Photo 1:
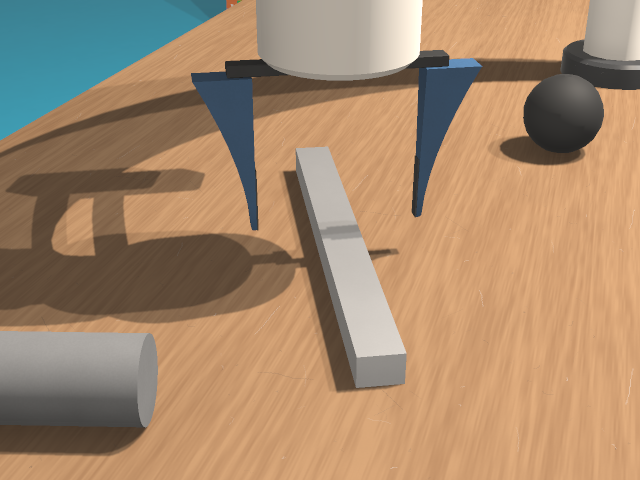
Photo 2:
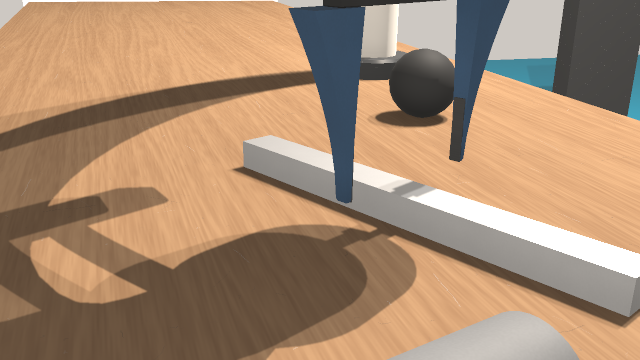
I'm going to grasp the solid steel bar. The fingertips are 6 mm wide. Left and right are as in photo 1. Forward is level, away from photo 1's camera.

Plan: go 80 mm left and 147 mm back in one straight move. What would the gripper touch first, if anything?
The plastic rod
